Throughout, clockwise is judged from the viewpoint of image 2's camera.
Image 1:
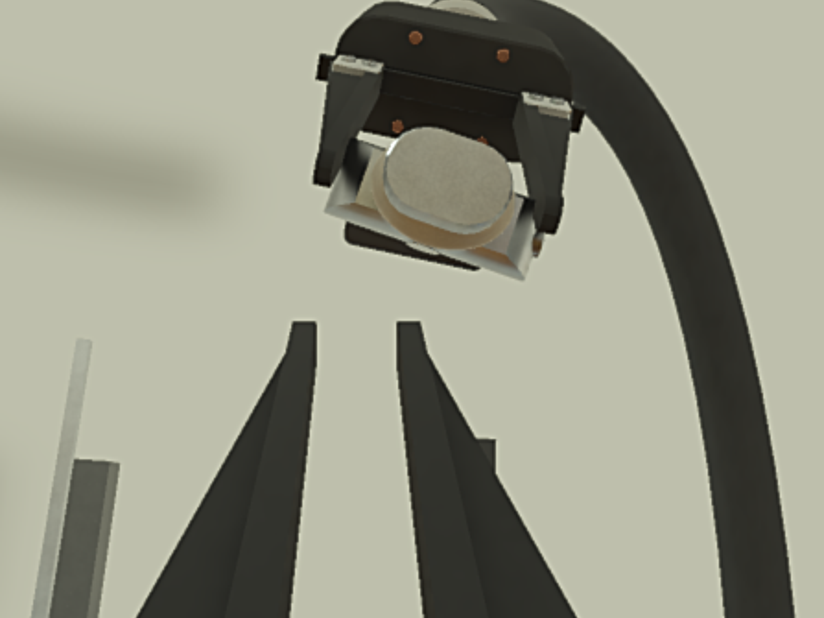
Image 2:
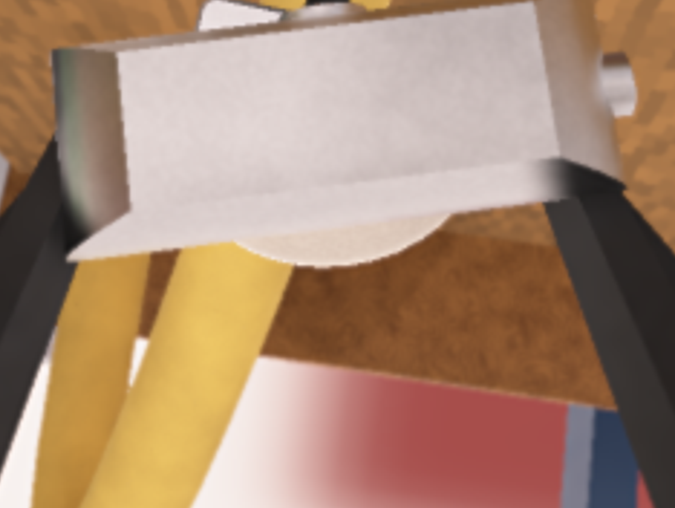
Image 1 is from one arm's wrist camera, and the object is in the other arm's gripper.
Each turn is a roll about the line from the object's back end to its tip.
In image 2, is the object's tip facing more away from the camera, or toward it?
Away
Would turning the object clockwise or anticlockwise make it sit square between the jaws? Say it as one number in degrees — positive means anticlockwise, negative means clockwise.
-7
